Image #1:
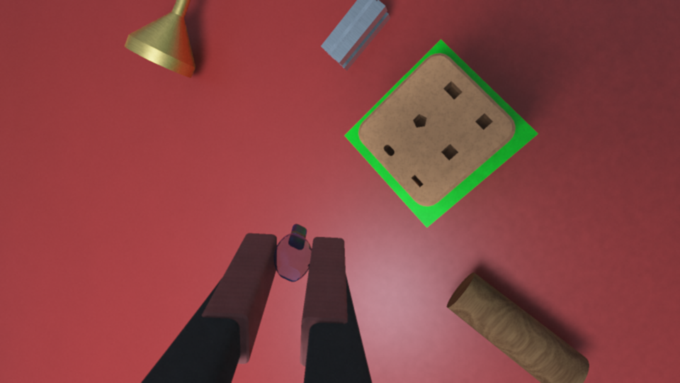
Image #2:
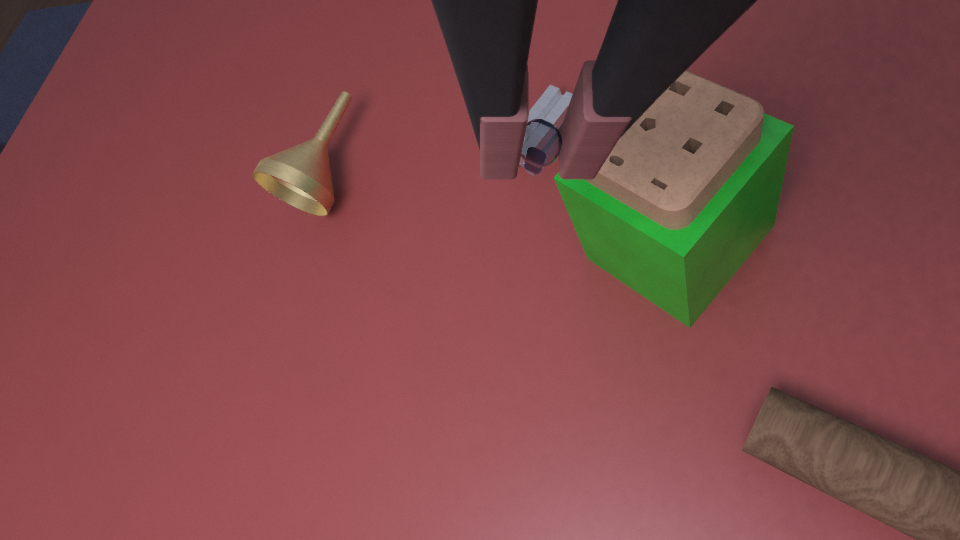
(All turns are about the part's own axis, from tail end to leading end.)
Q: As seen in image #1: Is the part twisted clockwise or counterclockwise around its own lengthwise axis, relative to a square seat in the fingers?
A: clockwise

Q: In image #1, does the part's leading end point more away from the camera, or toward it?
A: away
